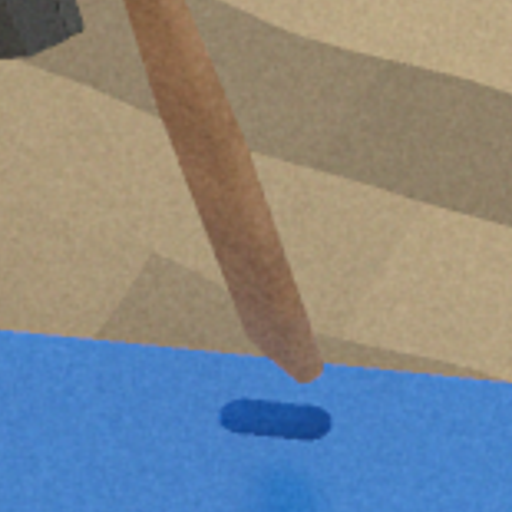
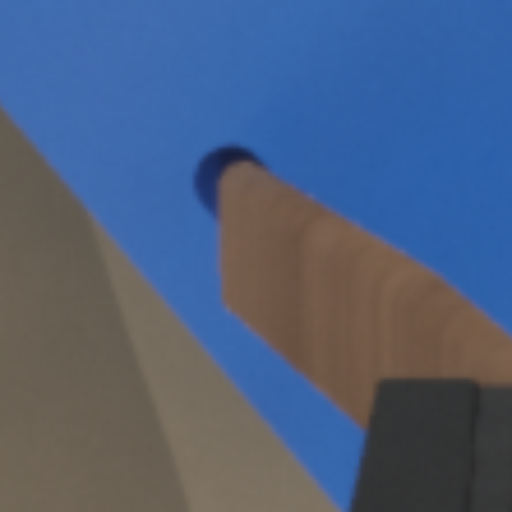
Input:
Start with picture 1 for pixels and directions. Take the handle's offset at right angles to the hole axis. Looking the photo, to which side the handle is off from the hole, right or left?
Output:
Right

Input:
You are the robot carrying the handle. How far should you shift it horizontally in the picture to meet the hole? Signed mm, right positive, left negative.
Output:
-2.1 mm

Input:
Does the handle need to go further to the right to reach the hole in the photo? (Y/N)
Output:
N

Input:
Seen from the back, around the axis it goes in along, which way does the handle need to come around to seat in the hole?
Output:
Counterclockwise

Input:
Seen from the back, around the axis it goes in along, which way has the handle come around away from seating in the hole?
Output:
Clockwise

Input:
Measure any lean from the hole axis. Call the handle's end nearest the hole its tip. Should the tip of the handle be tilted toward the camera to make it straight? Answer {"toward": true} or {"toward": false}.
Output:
{"toward": true}

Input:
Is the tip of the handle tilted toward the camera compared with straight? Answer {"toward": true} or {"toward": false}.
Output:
{"toward": false}

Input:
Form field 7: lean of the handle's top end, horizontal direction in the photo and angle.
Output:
Left, 10°

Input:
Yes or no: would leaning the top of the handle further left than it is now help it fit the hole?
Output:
no
